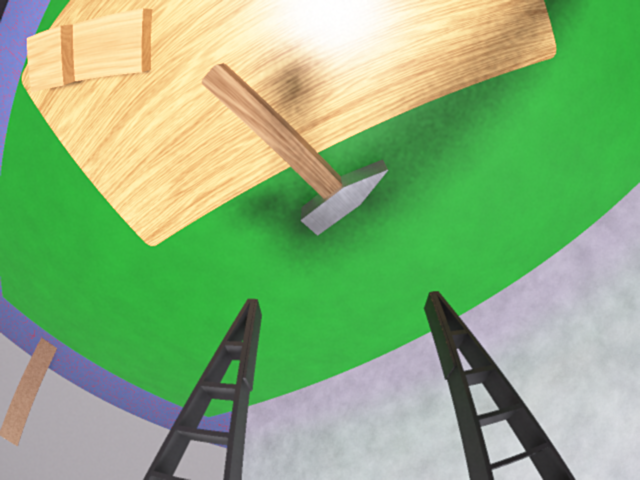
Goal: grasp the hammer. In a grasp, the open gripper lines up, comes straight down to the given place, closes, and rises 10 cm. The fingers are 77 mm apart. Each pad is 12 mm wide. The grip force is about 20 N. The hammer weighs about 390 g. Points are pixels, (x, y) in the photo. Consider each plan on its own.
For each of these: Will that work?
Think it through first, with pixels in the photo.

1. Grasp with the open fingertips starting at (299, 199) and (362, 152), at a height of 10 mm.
Way in: clear.
The fingers overlap it by 8 mm from their tips.
Width at the pads: 22 mm
Once gripped, the pads press on it head-on.
Weight: about 390 g
Center of mass: (332, 193), 15 mm horizontally from the middle of where it's gripped
The pads can hold that.
Answer: Yes

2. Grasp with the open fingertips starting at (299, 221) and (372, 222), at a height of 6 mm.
Way in: clear.
The fingers overlap it by 18 mm from their tips.
They only catch its edge, so the first finger pushes it aside.
Answer: No

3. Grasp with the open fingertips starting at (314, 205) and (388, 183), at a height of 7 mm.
Way in: a finger hits the hammer at (313, 211).
Answer: No
